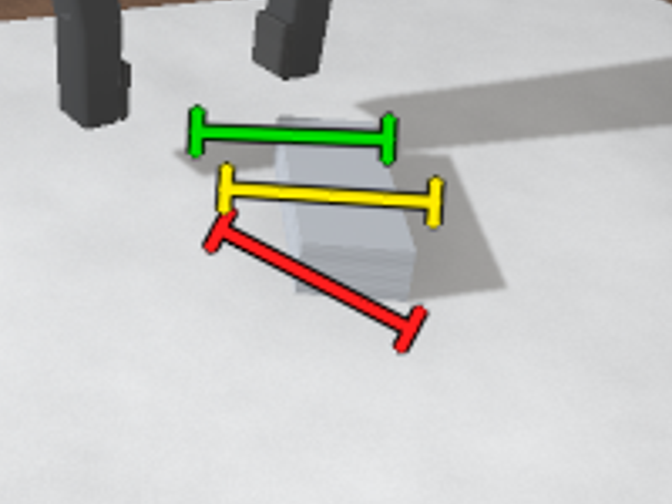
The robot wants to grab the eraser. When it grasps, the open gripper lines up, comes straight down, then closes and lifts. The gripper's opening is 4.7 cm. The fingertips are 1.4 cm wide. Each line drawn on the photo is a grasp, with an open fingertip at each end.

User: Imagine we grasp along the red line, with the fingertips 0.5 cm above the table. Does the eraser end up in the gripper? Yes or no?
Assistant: No
